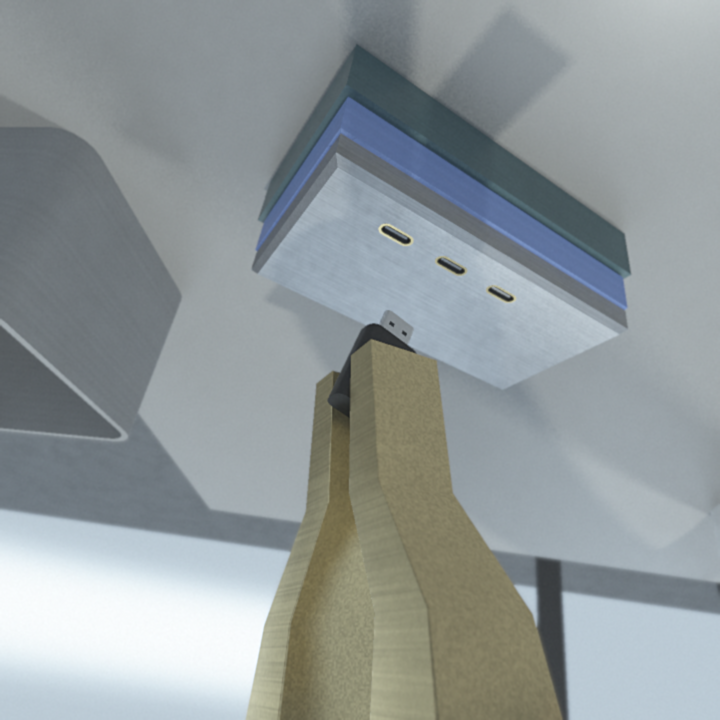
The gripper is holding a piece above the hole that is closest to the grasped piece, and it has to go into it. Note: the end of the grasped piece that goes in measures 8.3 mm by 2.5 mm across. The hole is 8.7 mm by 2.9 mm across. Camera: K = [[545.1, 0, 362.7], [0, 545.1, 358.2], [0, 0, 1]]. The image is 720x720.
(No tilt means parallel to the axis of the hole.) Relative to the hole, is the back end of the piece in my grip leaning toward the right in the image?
No
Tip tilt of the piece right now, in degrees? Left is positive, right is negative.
-13°
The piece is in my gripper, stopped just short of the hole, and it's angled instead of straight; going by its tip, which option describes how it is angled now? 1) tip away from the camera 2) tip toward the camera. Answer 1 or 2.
1
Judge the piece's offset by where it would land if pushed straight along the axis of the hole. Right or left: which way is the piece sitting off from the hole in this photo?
right
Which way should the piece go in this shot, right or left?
It should go left.
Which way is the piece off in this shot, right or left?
It's off to the right.
